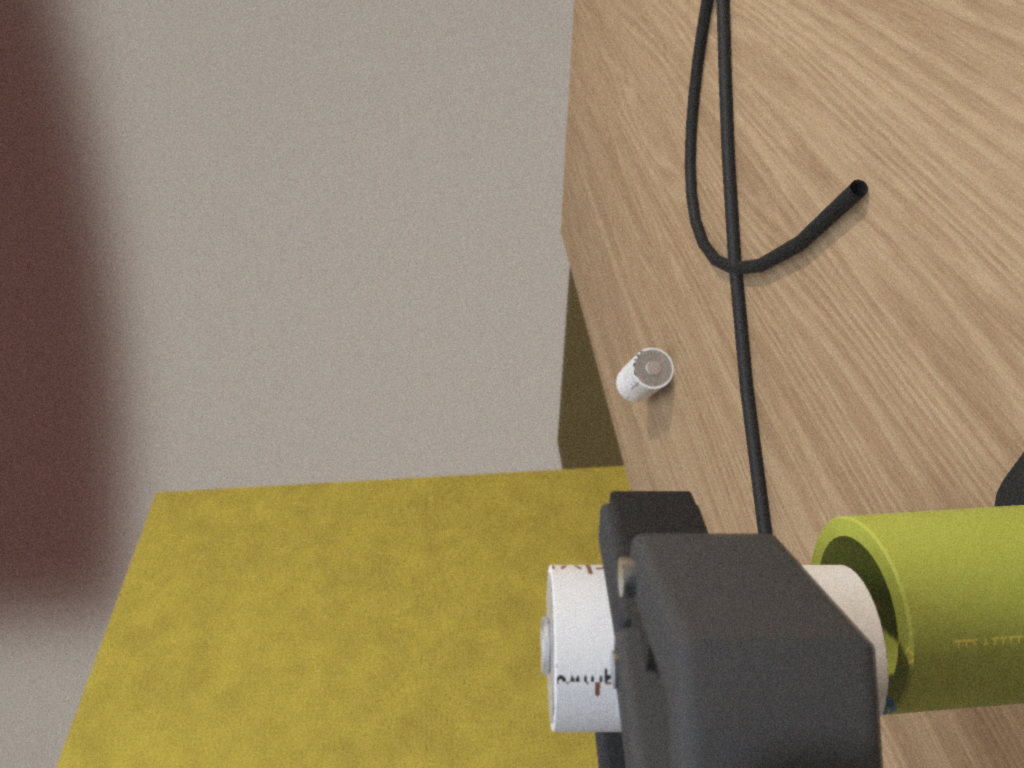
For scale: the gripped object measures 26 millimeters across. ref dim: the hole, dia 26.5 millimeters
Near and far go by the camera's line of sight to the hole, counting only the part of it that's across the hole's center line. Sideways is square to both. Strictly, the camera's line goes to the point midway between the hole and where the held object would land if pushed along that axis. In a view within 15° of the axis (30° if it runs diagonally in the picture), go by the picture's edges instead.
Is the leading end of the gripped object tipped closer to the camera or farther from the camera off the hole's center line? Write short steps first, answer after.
If it were straight, the gripped object would be seen about 64° from end-on
It's seen about 67° from end-on
Its back end leans 67 - 64 = 3° farther from the camera, so its leading end points closer to the camera
Answer: Closer
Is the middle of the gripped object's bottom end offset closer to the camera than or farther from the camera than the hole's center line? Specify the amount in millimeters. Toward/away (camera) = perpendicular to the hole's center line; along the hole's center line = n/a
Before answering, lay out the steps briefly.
Leading end at (850, 645), hole at (854, 611)
Gap along the axis ≈ 5.1 mm
Pushed straight in, it lands at (880, 643)
Its miss has a component of 19.0 px closer to the camera
Scale that way ≈ 2.9 px/mm
Offset = 19.0 / 2.9 = 6.6 mm
Answer: Closer, 6.6 mm
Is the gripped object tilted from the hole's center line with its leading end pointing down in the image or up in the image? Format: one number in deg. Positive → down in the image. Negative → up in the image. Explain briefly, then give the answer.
Leading end at (850, 645)
50 mm back along its center line: (549, 645)
If it were straight, that would be at (551, 667)
The difference has a component of 22.4 px up in the image
At about 6.51 px/mm, that's 22.4 / 6.51 = 3.4 mm
Its back end leans asin(3.4 / 50) = 4° that way, so its leading end points down in the image
Answer: 4
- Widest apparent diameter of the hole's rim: 160 px
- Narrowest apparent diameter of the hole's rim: 72 px
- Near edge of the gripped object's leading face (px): (887, 644)
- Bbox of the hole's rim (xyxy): [818, 535, 898, 692]
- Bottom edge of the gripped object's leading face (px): (863, 731)
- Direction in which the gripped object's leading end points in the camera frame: [1.00, 0.00, 0.00]
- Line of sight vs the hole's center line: 63°
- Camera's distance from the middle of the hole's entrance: 15.1 cm
